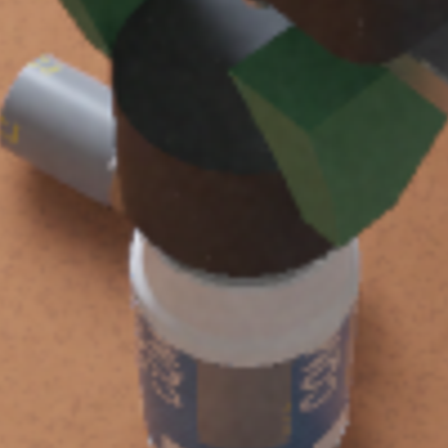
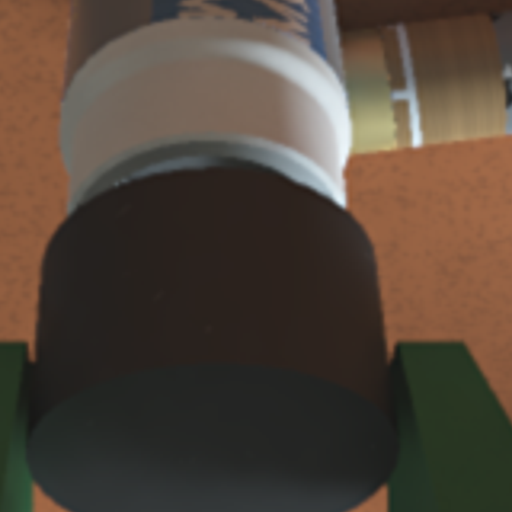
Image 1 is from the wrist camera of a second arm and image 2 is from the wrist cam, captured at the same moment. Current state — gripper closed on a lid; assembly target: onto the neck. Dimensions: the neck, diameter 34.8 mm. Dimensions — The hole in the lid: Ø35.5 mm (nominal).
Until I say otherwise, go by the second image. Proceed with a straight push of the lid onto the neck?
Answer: Yes. It's lined up and straight, so slide it straight on.
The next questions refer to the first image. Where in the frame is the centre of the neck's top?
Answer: (246, 201)
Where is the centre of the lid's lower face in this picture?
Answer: (245, 174)
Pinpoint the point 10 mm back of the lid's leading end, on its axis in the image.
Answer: (246, 133)
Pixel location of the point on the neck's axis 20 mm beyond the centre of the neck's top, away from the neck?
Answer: (246, 120)
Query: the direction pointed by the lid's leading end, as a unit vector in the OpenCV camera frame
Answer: [0.00, 0.51, 0.86]
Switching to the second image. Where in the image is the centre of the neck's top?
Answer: (207, 235)
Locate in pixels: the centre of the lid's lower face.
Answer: (208, 279)
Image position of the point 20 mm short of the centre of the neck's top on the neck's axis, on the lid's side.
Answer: (210, 371)
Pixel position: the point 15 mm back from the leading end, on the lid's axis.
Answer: (211, 386)
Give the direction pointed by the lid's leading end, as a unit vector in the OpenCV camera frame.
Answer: [-0.01, -0.81, 0.58]
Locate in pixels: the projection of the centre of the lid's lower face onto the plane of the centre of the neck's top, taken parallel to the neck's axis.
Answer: (207, 235)
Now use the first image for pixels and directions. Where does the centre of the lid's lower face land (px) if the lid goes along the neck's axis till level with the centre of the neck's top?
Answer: (245, 201)
